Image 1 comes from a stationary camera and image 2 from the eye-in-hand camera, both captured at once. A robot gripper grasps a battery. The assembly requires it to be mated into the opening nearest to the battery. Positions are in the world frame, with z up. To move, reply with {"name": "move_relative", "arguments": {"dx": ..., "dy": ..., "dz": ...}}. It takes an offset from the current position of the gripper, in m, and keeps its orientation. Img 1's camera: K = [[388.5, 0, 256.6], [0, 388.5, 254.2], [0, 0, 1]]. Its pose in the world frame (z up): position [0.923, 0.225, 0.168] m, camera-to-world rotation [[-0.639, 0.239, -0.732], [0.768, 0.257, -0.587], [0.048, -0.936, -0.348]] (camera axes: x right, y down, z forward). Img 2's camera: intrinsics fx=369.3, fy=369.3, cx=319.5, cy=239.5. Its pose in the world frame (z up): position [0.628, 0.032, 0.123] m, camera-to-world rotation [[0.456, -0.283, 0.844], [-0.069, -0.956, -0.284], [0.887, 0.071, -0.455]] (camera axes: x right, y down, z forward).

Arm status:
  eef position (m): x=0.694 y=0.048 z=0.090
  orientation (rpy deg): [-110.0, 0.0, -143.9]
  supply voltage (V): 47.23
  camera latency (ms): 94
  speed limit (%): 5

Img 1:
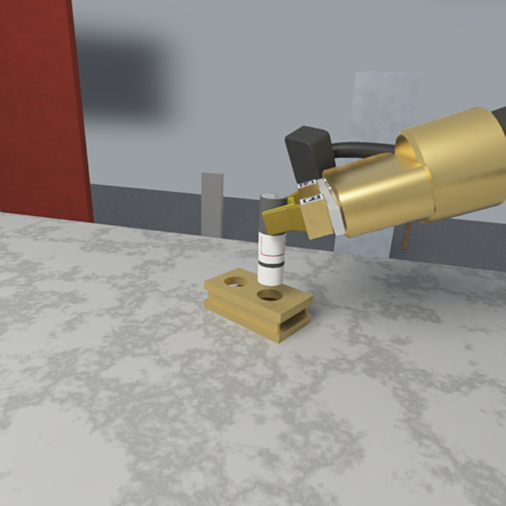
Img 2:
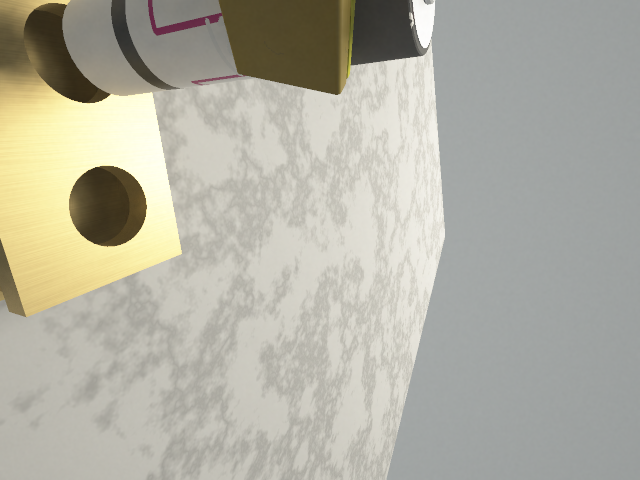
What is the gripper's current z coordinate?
0.090
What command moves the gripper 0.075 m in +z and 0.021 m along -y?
{"name": "move_relative", "arguments": {"dx": 0.000, "dy": -0.021, "dz": 0.075}}
